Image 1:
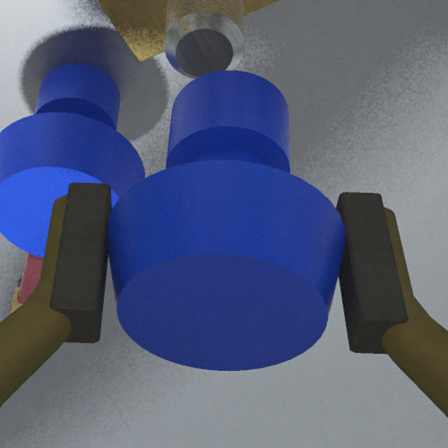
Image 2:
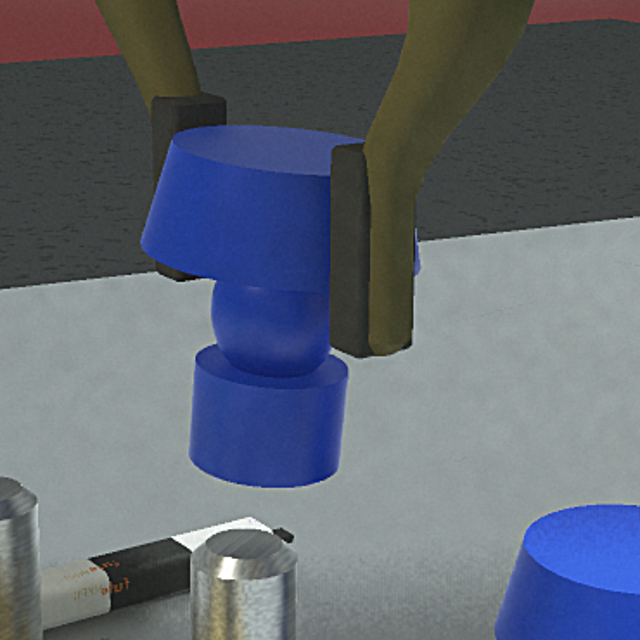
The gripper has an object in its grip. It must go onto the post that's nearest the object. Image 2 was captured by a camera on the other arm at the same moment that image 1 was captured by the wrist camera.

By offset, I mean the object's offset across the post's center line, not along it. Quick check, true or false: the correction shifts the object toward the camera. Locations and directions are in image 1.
True

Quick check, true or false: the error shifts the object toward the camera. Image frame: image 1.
False

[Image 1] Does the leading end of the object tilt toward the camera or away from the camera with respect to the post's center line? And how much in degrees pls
toward, 3 deg

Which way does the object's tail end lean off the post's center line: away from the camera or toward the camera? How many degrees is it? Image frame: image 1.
away, 3 deg

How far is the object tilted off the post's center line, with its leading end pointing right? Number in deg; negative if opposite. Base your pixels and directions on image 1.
2

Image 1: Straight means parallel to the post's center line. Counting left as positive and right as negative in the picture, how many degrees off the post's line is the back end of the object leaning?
2°
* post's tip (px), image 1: [204, 53]
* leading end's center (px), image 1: [229, 115]
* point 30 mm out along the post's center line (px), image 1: [202, 173]
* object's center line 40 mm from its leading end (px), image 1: [221, 308]
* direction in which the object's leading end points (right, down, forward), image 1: [0.08, -0.79, 0.61]
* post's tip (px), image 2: [244, 543]
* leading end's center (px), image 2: [264, 459]
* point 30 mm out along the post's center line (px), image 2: [246, 322]
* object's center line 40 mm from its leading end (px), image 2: [289, 162]
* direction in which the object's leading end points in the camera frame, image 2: [-0.10, 0.93, 0.34]
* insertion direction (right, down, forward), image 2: [-0.04, 0.94, 0.34]
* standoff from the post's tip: 0.009 m
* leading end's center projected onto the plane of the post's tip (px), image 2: [263, 521]
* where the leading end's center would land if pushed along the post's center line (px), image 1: [229, 83]

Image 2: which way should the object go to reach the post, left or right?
left

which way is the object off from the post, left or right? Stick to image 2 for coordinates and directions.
right

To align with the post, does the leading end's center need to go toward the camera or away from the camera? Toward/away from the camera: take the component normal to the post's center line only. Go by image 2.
toward
